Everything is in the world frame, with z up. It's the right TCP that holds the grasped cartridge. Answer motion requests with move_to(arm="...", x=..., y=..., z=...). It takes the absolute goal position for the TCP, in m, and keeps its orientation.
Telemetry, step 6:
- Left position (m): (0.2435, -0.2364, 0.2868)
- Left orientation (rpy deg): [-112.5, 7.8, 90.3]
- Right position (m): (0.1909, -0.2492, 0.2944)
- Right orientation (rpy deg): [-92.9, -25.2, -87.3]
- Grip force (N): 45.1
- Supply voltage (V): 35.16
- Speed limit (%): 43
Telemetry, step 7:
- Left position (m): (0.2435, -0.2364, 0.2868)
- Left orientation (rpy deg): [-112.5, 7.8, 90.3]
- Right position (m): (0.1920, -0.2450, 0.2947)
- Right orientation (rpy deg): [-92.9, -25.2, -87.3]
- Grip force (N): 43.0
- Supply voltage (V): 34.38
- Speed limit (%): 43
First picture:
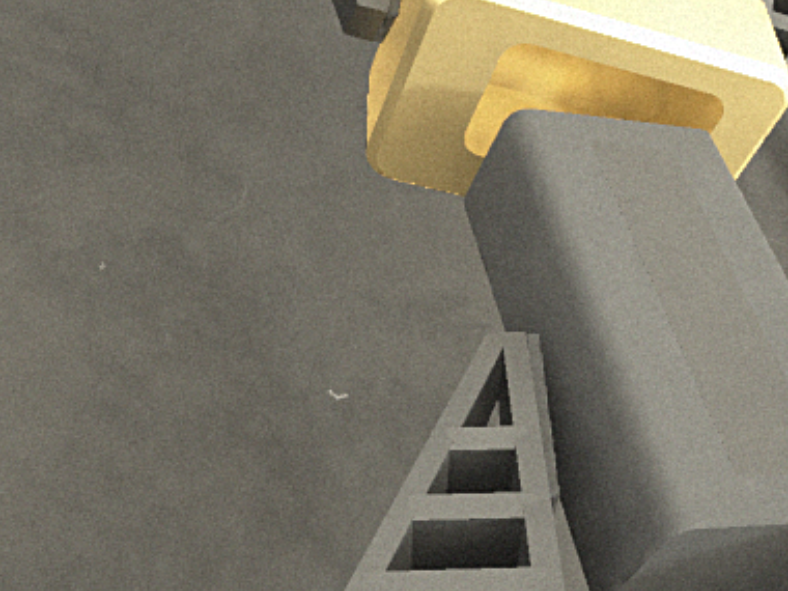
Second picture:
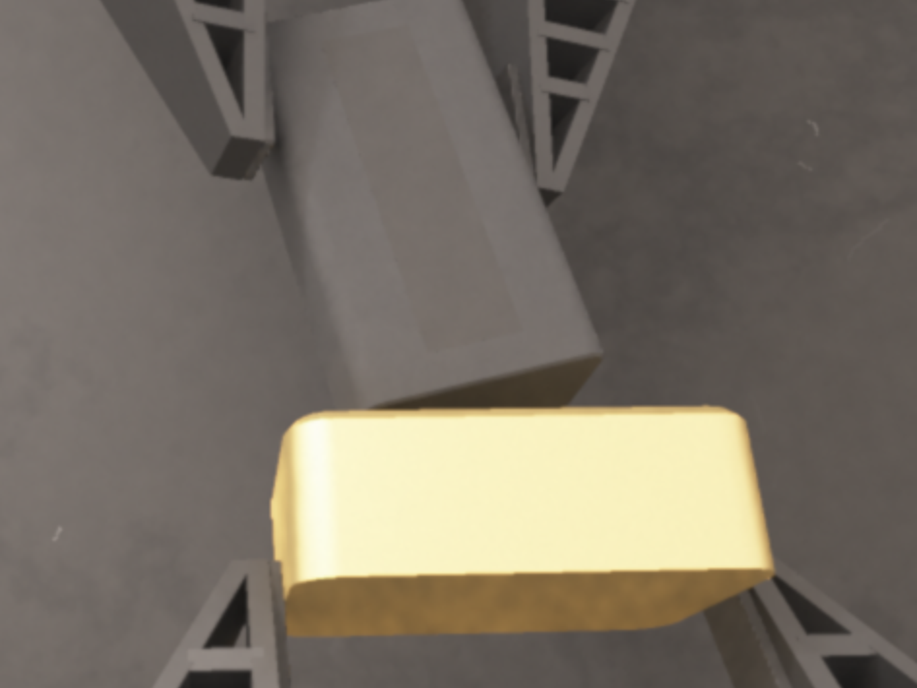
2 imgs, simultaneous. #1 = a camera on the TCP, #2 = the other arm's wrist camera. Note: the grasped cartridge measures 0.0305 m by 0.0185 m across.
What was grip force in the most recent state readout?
43.0 N
